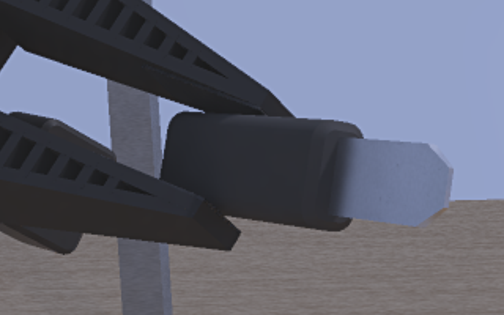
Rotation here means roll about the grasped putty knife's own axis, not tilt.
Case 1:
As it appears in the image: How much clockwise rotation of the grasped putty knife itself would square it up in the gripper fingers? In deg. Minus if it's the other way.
24.5

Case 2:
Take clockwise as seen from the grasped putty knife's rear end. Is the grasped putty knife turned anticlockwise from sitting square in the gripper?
No

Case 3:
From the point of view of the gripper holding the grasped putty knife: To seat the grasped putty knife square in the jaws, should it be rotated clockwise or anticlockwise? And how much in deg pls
24.5 degrees anticlockwise
